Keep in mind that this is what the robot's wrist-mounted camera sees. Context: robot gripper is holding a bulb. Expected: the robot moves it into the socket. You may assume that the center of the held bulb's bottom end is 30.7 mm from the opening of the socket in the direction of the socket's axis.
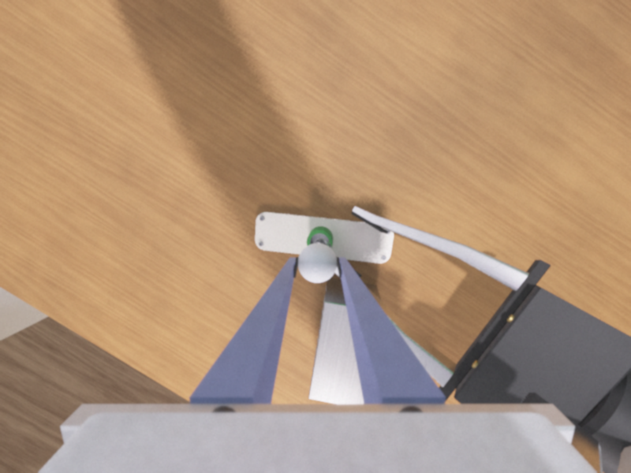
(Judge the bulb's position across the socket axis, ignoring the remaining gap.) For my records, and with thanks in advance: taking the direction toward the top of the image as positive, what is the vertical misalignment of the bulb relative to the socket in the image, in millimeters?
+4.5 mm
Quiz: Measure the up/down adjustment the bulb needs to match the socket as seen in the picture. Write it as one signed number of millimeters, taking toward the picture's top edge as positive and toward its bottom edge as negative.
-4.5 mm
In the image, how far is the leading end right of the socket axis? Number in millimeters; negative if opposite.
3.7
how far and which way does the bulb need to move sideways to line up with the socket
3.7 mm left
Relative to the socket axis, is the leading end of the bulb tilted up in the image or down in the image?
up
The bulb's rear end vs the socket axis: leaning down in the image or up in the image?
down
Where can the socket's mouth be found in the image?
(319, 242)
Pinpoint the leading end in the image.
(321, 247)
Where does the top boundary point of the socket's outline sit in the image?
(319, 233)
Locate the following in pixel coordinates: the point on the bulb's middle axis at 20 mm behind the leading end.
(318, 257)
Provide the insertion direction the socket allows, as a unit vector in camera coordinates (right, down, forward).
[0.08, -0.23, 0.97]
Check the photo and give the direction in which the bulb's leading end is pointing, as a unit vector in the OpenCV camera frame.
[0.10, -0.28, 0.96]
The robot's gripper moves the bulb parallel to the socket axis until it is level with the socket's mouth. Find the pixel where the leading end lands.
(324, 237)
